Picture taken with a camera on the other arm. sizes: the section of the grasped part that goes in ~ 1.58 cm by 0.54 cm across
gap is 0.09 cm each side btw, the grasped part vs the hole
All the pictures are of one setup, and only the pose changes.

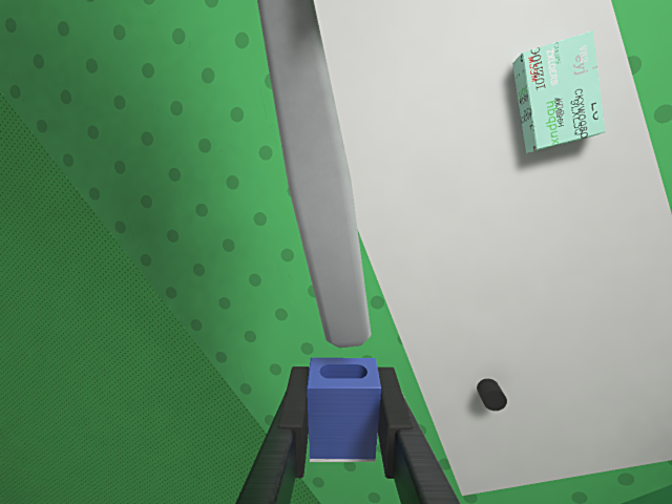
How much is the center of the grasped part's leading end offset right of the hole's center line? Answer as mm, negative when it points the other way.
2
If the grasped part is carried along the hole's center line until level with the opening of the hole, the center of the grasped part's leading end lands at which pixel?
(348, 372)
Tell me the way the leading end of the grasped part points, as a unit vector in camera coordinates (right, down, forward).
[0.15, 0.84, 0.52]

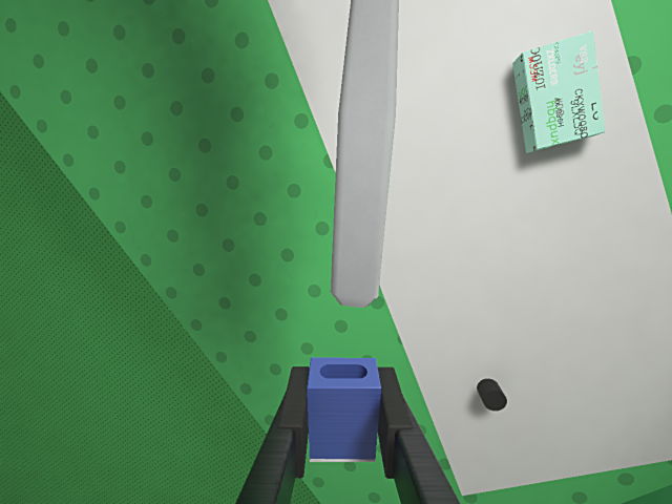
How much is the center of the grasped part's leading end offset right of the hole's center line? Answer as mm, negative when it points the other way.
3
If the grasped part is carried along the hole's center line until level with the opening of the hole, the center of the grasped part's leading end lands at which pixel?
(351, 371)
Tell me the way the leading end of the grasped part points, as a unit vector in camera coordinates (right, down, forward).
[-0.05, 0.95, 0.30]

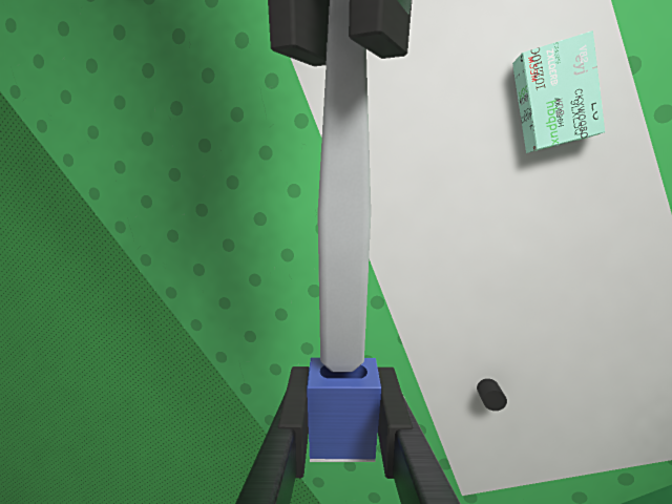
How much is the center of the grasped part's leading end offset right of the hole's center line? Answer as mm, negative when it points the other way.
-1
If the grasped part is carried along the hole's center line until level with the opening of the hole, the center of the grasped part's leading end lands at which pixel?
(342, 371)
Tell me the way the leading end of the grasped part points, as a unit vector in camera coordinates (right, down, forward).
[0.00, 0.93, 0.36]

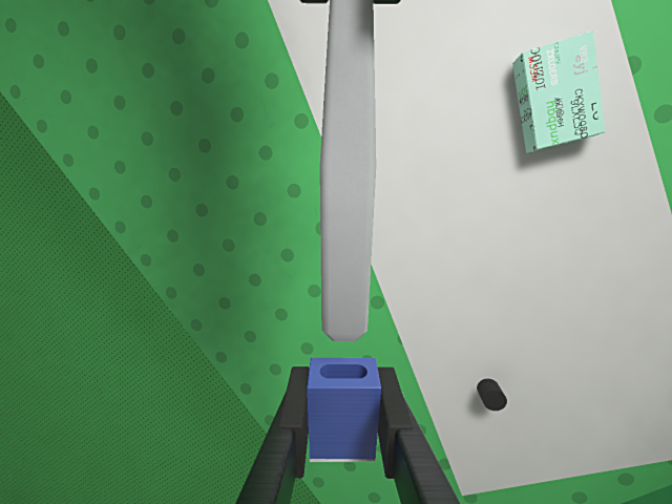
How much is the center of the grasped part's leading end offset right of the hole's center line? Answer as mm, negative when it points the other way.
0
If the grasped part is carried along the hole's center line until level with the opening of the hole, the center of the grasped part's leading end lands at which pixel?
(343, 371)
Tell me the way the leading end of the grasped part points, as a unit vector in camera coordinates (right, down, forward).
[-0.01, 0.93, 0.36]

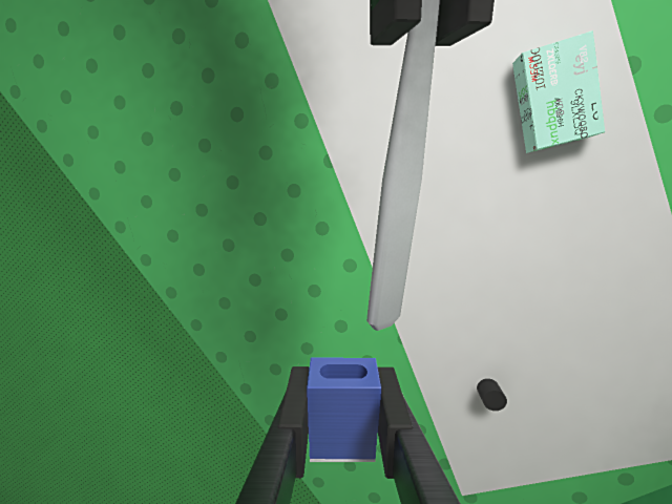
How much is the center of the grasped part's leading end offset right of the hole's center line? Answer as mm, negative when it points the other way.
14
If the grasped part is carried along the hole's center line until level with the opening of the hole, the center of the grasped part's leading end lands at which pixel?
(381, 344)
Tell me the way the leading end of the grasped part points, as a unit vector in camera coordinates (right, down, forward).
[-0.06, 0.93, 0.36]

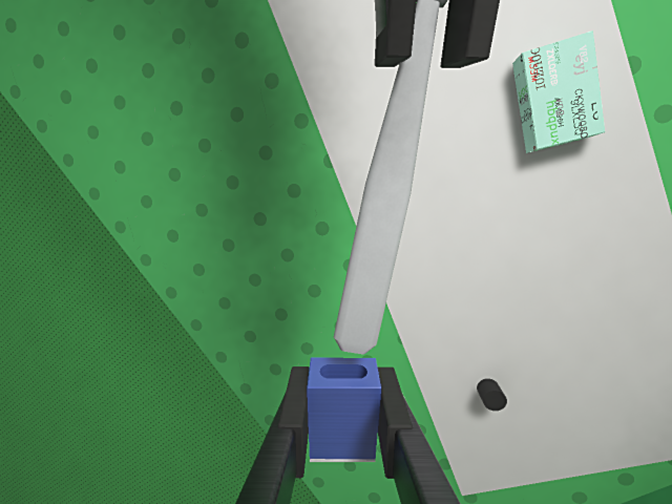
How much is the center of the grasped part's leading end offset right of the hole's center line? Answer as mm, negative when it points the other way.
3
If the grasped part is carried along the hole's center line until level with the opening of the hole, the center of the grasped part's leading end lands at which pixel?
(352, 370)
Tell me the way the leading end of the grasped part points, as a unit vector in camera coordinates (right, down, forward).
[-0.20, 0.97, 0.12]

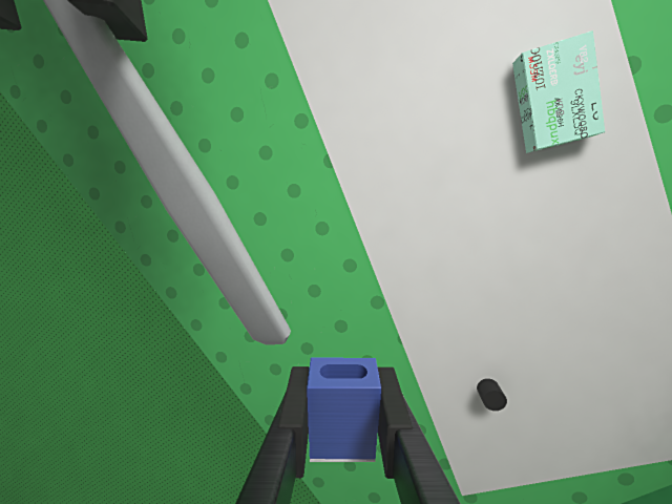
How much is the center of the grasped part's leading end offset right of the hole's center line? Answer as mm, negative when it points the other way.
-25
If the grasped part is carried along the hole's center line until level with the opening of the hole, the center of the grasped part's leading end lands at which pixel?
(277, 361)
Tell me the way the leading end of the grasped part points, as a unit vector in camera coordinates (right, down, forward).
[0.29, 0.80, 0.52]

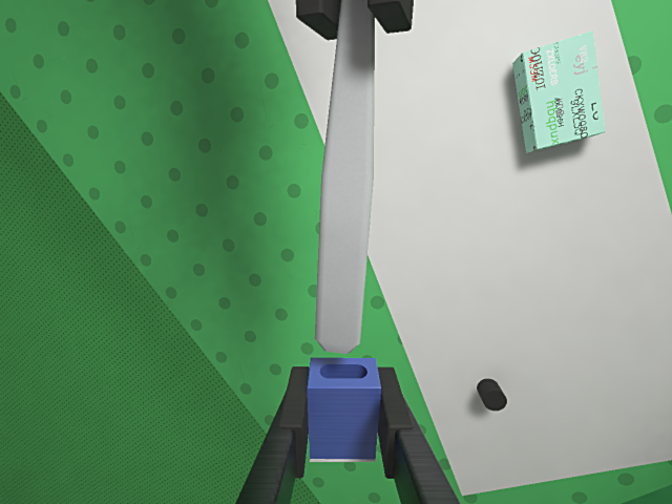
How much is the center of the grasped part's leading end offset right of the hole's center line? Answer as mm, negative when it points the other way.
-3
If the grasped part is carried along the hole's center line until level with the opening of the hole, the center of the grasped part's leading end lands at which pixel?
(336, 374)
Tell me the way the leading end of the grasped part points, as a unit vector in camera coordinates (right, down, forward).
[-0.05, 0.97, 0.24]
